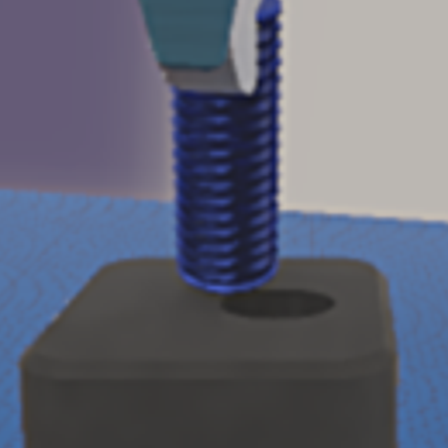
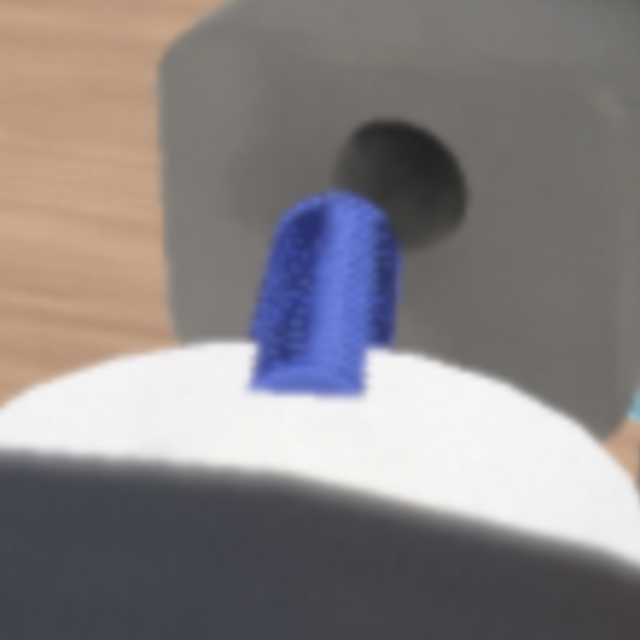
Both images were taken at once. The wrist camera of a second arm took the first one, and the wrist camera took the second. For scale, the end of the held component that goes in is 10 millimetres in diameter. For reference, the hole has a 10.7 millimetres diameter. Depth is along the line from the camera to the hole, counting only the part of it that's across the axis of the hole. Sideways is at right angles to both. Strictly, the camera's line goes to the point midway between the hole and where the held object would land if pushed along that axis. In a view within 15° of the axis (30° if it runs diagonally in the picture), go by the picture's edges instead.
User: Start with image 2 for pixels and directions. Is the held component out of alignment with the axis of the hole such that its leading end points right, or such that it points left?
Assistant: left
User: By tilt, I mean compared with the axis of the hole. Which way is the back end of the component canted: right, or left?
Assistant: It's canted right.
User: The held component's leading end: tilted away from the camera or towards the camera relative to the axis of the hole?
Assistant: away
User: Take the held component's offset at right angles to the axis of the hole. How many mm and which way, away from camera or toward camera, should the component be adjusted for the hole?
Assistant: 7 mm toward the camera.
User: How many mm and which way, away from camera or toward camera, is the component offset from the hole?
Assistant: 7 mm away from the camera.
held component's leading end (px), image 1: [227, 268]
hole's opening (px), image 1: [277, 303]
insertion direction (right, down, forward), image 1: [0.00, 0.98, 0.18]
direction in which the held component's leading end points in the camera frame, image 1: [-0.04, 0.88, 0.48]
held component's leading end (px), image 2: [336, 252]
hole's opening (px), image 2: [399, 186]
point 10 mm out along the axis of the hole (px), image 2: [348, 244]
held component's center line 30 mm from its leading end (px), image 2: [299, 466]
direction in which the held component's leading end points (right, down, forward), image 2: [0.04, -0.27, 0.96]
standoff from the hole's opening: 2 mm
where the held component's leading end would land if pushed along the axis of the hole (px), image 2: [348, 238]
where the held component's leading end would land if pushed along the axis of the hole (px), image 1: [228, 291]
